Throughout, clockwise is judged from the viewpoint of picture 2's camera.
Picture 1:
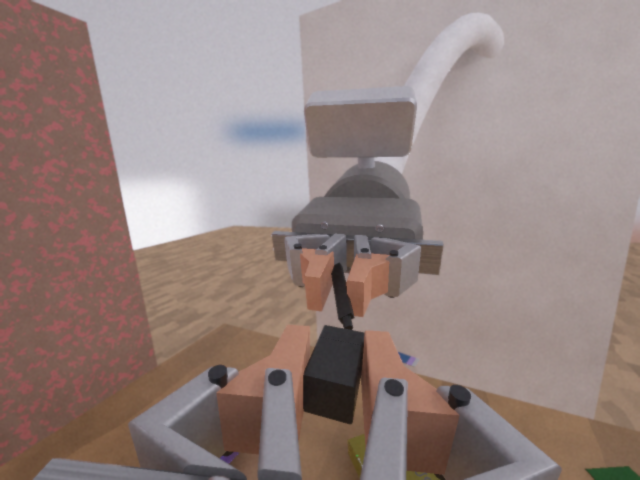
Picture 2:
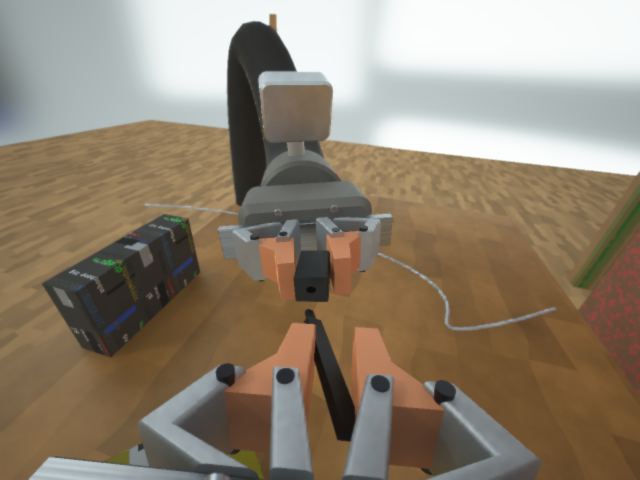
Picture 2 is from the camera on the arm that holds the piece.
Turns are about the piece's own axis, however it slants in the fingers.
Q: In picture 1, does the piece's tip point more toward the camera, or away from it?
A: Toward
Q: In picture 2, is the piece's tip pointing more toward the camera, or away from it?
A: Away
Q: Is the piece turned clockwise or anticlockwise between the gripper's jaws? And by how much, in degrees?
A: Clockwise, 27.4 deg
